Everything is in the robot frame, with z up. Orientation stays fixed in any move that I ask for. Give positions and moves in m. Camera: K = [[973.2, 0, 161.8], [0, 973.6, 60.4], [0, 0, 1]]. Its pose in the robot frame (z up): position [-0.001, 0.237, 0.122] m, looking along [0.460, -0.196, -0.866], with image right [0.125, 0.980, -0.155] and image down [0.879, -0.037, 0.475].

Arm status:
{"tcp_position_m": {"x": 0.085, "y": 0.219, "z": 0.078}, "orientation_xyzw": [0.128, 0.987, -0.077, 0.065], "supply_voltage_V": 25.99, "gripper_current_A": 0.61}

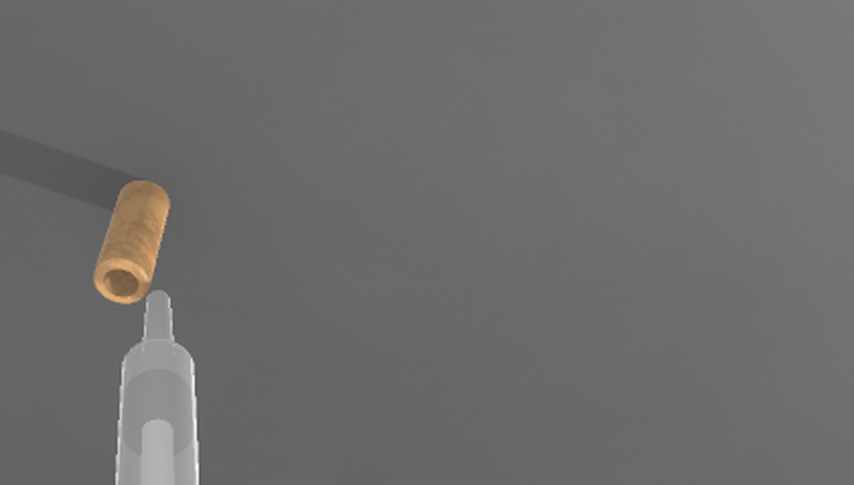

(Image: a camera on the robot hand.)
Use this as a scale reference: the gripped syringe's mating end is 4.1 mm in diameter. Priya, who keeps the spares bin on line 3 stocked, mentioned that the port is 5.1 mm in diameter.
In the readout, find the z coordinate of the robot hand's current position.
0.078 m

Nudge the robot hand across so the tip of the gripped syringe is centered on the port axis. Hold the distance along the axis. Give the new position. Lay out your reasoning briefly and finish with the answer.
Now at {"x": 0.085, "y": 0.219, "z": 0.078}
Move by {"x": -0.003, "y": -0.005, "z": 0.000}
x: 0.085 - 0.003 = 0.082
y: 0.219 - 0.005 = 0.214
z: 0.078 + 0.000 = 0.078
Answer: {"x": 0.082, "y": 0.214, "z": 0.078}
